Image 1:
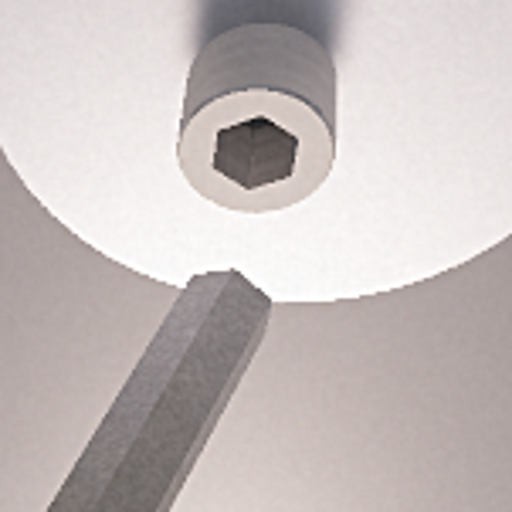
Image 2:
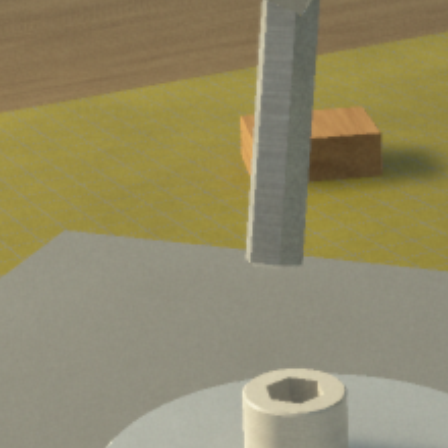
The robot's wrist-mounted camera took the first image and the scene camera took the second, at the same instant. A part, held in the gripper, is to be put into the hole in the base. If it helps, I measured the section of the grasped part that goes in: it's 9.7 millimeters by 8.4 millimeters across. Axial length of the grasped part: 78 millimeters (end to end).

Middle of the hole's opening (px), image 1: (255, 153)
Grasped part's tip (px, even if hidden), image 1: (230, 300)
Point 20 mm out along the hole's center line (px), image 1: (244, 272)
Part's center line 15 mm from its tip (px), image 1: (176, 395)
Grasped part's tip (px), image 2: (273, 265)
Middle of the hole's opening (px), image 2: (294, 390)
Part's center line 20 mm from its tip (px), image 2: (281, 140)
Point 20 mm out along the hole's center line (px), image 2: (290, 275)
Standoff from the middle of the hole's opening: 21 mm
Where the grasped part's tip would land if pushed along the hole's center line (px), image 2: (278, 385)
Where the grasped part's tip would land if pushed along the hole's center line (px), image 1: (243, 176)
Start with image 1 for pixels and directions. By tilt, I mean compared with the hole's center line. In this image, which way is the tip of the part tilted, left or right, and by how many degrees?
Right, 16 degrees
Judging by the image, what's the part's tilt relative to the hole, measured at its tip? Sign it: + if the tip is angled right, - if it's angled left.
16°
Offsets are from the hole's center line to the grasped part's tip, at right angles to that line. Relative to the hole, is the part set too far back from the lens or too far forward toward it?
Too far back from the lens, 3 mm.
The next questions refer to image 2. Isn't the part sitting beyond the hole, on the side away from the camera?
Yes
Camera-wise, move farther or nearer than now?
Nearer
